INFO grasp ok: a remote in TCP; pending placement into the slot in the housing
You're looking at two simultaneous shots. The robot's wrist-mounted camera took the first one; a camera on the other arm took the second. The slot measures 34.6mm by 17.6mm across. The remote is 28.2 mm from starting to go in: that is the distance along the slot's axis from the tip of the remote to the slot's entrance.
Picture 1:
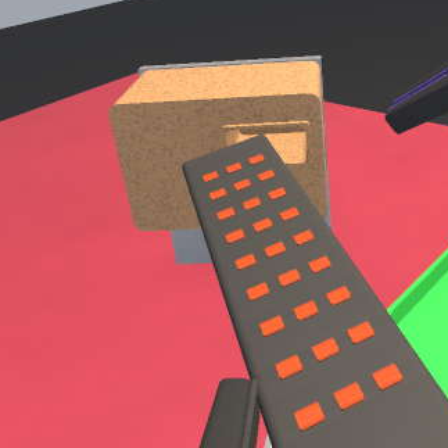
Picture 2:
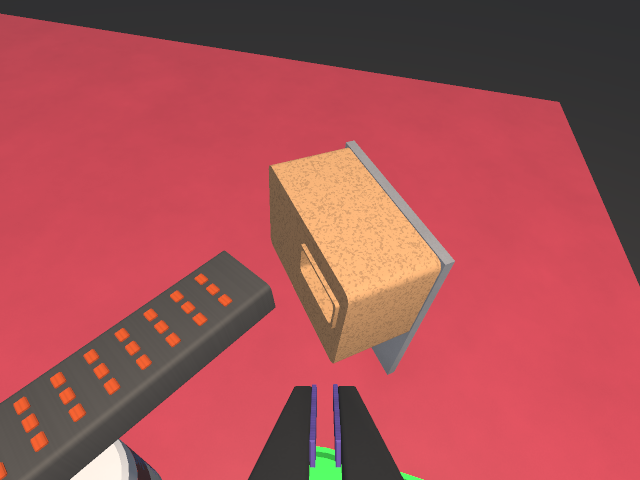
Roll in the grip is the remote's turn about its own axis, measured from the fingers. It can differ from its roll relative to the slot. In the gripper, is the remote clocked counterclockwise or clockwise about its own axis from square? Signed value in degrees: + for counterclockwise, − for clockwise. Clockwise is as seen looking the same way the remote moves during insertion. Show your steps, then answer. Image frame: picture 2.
Across its tip, its midline runs from (226, 260) to (273, 298)
Square in the fingers, that would run from (225, 256) to (274, 302)
So it's rolled about 12° counterclockwise
Final answer: 12

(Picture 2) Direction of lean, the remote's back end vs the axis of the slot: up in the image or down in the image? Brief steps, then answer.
Tip at (248, 278)
50 mm back along its center line: (148, 354)
If it were straight, that would be at (130, 316)
The difference has a component of 41.2 px down in the image
At about 2.53 px/mm, that's 41.2 / 2.53 = 16.3 mm
Its back end leans asin(16.3 / 50) = 19° that way, so its tip points up in the image
Final answer: Down

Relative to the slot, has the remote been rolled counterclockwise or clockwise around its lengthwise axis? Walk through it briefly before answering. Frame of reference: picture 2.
Across its tip, its midline runs from (226, 260) to (273, 298)
Matched to the slot, that would run from (225, 257) to (274, 301)
So it's rolled about 9° counterclockwise
Final answer: Counterclockwise

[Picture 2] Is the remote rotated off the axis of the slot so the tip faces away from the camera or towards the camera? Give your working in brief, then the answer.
If it were straight, the remote would be seen about 82° from end-on
It's seen about 72° from end-on
Its back end leans 82 - 72 = 10° towards the camera, so its tip points away from the camera
Final answer: Away
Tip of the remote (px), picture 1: (229, 166)
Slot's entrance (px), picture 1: (266, 146)
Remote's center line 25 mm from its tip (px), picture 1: (245, 199)
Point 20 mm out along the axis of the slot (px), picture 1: (262, 169)
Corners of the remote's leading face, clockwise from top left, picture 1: (180, 163), (265, 132), (275, 168), (193, 199)
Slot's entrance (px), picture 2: (315, 286)
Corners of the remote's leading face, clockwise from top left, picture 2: (222, 248), (270, 286), (276, 309), (230, 272)
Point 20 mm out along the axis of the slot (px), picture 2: (275, 300)
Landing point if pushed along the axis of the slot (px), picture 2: (306, 260)
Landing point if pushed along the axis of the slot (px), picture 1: (239, 134)

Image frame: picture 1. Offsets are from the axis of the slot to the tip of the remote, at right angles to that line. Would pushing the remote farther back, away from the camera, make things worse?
No

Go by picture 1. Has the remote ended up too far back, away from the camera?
No
